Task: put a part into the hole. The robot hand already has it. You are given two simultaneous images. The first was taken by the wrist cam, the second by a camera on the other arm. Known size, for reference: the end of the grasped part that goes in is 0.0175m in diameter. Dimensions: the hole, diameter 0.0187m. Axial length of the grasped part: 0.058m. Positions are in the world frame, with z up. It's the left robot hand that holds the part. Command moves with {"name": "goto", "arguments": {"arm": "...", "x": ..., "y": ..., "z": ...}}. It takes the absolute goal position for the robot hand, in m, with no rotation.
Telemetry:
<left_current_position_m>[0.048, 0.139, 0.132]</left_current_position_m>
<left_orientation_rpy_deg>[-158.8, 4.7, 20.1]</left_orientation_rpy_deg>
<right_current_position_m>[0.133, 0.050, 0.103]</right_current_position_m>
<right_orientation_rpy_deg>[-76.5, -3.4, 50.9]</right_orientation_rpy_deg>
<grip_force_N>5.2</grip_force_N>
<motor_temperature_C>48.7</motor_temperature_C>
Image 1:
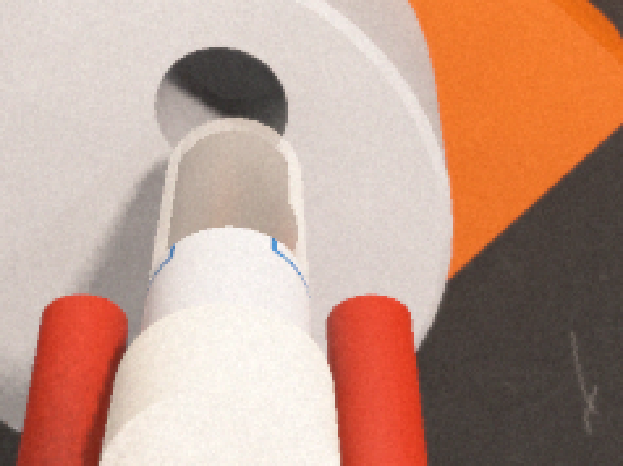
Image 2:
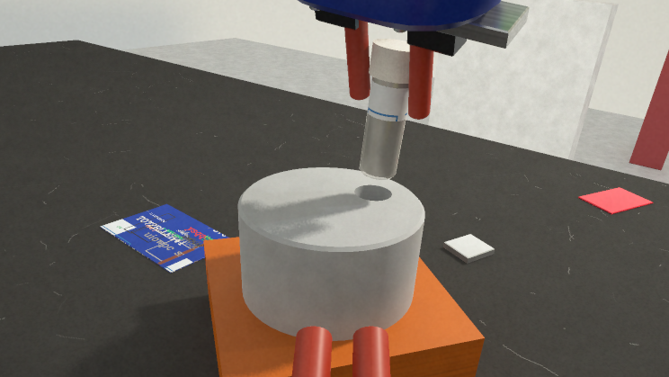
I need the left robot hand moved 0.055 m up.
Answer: {"name": "goto", "arguments": {"arm": "left", "x": 0.048, "y": 0.139, "z": 0.187}}

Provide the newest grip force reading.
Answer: 5.2 N
